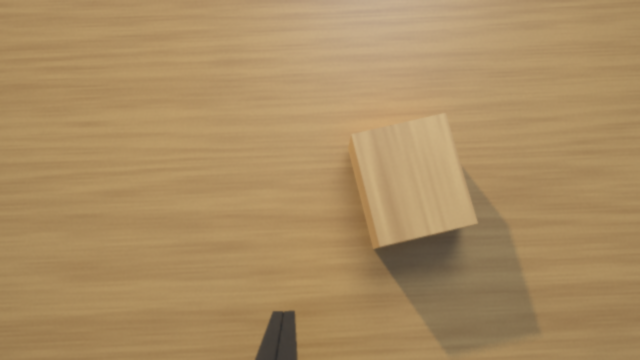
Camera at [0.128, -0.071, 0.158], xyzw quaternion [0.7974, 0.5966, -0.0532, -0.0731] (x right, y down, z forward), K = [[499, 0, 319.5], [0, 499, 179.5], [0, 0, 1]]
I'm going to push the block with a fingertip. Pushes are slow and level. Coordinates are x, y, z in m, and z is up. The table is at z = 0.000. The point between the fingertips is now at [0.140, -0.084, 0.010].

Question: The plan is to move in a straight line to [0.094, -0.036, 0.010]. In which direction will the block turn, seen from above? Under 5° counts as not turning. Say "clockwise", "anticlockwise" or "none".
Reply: clockwise

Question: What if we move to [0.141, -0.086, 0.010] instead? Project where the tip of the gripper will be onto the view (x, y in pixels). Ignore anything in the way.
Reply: [281, 333]

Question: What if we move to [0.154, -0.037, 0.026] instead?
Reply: [476, 334]

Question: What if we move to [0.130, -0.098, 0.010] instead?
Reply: [229, 306]

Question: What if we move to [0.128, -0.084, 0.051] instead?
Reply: [255, 291]

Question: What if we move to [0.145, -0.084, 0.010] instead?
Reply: [290, 346]

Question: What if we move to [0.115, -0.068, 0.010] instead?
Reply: [313, 226]

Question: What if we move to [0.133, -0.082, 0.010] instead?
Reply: [287, 300]

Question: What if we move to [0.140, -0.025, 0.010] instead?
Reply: [480, 266]
